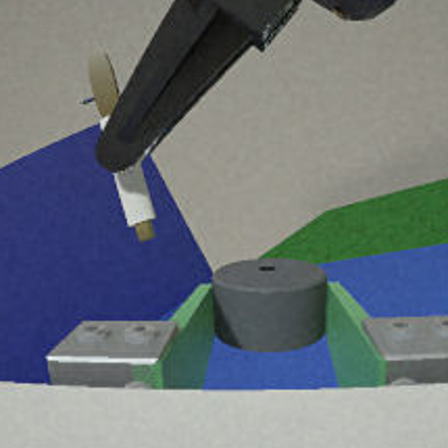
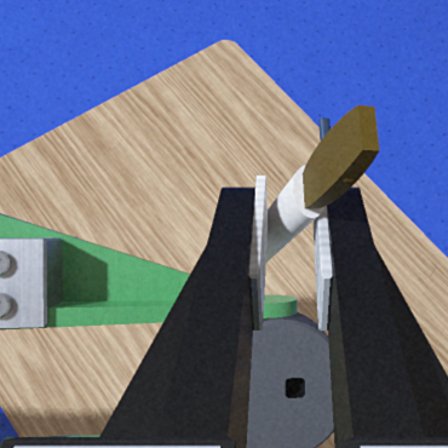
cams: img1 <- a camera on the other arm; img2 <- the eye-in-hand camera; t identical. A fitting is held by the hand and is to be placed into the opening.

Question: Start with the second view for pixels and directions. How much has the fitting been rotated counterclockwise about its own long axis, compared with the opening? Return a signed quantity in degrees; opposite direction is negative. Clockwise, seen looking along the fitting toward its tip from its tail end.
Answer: 0
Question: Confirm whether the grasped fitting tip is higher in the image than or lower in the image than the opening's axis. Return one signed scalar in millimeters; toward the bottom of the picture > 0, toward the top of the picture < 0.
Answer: -29.6
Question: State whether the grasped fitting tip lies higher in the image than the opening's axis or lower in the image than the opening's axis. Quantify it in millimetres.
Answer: 29.6 mm higher
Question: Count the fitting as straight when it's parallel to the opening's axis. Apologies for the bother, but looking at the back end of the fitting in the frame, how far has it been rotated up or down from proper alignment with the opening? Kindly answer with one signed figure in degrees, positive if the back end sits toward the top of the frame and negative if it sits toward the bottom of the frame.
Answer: +16°
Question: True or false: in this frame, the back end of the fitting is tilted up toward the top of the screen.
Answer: True
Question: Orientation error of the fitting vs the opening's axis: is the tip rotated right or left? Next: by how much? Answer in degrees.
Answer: 11 degrees left
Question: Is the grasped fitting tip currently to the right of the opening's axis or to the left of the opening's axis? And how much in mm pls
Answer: 8.5 mm left
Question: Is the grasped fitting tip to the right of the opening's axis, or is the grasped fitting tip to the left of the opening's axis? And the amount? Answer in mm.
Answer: 8.5 mm left
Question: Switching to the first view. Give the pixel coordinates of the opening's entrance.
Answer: [267, 268]
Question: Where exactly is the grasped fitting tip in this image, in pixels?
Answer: [147, 239]
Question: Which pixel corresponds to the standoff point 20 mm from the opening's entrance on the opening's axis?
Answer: [266, 193]
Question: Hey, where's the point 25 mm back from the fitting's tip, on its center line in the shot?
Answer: [120, 146]
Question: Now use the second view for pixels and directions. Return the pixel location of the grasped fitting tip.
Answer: [255, 249]
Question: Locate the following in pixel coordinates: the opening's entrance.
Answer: [295, 388]
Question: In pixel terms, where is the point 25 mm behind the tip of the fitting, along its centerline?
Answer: [292, 210]
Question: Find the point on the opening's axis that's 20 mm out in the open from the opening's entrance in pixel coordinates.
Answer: [306, 422]
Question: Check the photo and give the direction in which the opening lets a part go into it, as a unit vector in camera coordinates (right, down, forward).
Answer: [-0.09, -0.01, 1.00]
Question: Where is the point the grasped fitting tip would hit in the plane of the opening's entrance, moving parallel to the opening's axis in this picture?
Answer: [254, 247]
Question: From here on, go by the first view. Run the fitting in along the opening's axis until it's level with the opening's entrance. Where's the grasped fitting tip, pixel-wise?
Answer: [150, 279]
